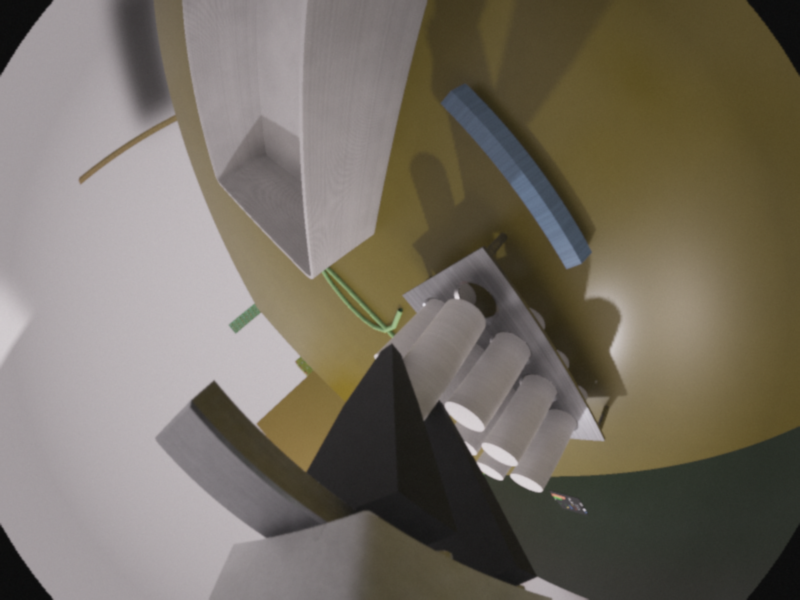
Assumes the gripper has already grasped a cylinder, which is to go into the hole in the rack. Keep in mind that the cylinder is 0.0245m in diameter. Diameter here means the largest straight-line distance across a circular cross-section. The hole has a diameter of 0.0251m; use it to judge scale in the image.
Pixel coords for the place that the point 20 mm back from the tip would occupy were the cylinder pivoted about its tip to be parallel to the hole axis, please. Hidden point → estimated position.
(443, 342)
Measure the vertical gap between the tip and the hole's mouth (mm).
13.1
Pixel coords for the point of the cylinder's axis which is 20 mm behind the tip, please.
(445, 344)
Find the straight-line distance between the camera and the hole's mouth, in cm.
16.0 cm
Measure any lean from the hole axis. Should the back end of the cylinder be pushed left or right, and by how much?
Left, 5°
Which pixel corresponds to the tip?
(464, 316)
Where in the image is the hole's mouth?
(475, 302)
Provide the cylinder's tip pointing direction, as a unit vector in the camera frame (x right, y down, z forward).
[0.58, -0.65, 0.49]
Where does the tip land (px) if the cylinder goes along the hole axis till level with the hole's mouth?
(477, 301)
